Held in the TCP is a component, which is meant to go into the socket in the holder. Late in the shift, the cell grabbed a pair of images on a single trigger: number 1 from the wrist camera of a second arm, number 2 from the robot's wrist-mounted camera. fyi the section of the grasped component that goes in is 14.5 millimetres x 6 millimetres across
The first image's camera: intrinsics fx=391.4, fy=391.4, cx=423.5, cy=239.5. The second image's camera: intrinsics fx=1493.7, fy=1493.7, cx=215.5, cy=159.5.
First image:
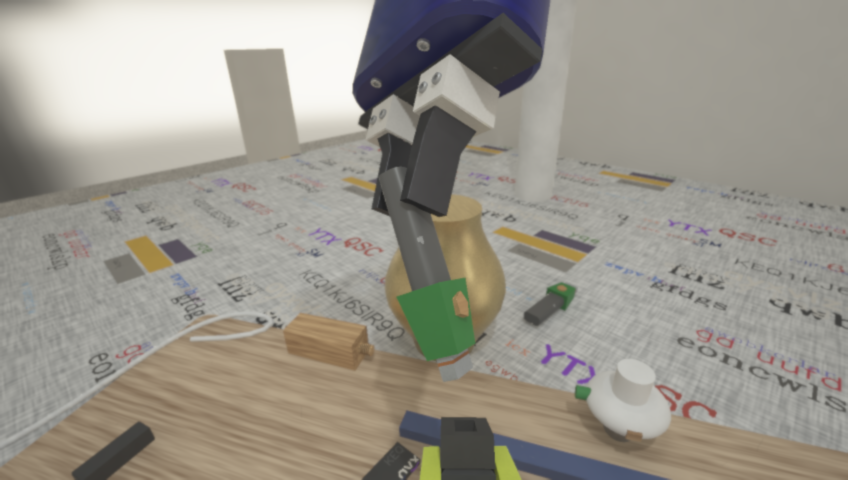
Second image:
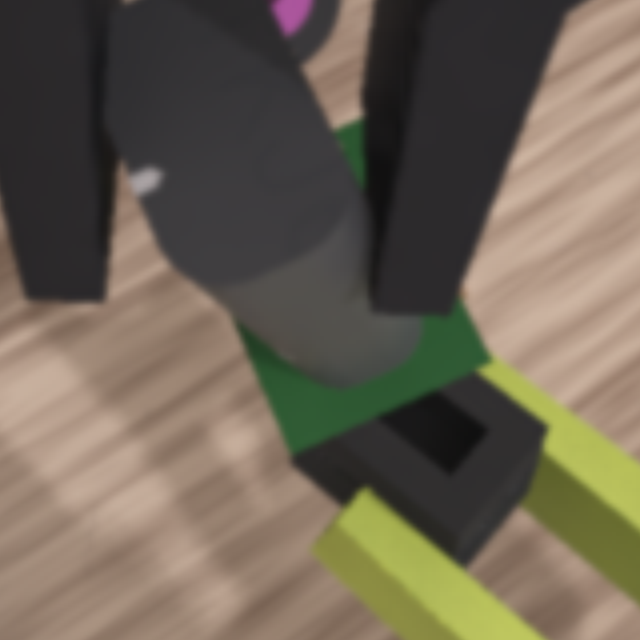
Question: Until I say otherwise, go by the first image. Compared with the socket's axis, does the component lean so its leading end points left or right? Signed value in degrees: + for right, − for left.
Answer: 16
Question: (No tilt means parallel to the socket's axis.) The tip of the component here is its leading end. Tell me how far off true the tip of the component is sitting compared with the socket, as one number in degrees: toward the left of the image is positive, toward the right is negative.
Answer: -16°
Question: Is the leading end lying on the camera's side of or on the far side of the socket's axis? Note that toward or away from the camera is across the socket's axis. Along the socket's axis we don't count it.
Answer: Far side
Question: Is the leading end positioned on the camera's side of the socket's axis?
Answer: No
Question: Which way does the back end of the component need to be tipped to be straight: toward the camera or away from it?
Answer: The back end needs to be tipped away from the camera.
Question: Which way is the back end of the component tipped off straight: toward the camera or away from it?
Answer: The back end is tipped toward the camera.
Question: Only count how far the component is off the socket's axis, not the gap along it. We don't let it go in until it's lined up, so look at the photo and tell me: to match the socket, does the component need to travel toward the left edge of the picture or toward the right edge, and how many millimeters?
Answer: Toward the right edge, 2 mm
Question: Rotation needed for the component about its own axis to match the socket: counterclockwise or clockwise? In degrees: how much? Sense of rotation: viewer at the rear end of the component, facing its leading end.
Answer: Counterclockwise, 27 deg
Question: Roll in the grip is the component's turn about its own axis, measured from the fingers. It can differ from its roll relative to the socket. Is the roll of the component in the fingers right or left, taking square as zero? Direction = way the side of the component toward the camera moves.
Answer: Right
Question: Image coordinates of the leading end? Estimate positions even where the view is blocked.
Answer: (458, 374)
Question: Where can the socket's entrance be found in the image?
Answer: (465, 425)
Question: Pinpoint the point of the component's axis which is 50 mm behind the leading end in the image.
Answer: (419, 243)
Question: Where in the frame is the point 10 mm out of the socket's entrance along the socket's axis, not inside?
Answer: (464, 394)
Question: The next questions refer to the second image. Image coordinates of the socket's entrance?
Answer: (415, 409)
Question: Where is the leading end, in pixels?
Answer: (376, 339)
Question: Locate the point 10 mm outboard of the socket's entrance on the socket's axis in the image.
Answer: (418, 376)
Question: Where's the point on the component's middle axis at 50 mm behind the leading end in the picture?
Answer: (298, 235)
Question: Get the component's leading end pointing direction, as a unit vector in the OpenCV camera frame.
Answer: [0.21, 0.26, 0.94]
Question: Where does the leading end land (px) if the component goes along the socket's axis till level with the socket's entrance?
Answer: (374, 394)
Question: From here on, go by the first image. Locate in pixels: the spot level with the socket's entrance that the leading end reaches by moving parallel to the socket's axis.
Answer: (460, 422)
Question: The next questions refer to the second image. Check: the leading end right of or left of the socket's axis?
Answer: Left
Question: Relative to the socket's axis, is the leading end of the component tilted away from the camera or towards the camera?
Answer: Away
